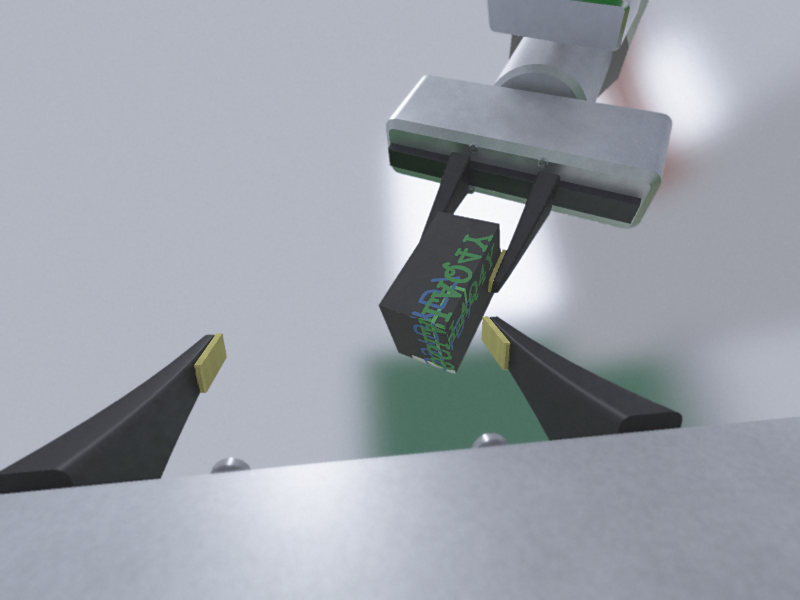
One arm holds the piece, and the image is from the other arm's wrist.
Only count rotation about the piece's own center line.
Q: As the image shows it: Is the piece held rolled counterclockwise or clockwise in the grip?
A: Counterclockwise
